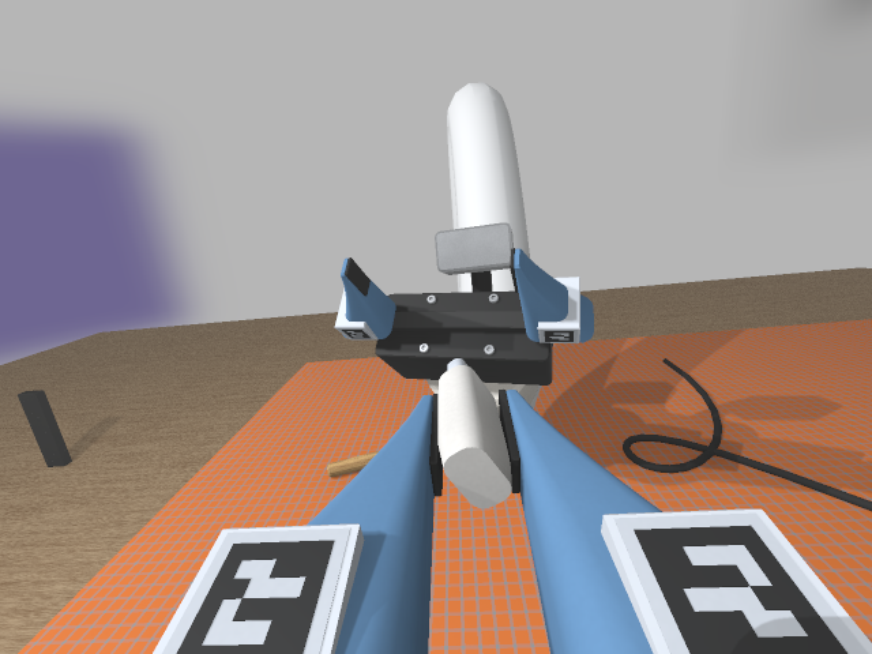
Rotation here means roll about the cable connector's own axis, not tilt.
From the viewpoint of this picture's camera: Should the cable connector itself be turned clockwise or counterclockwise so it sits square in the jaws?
clockwise

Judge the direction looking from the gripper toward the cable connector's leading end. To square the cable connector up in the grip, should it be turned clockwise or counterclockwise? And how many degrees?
clockwise, 30 degrees
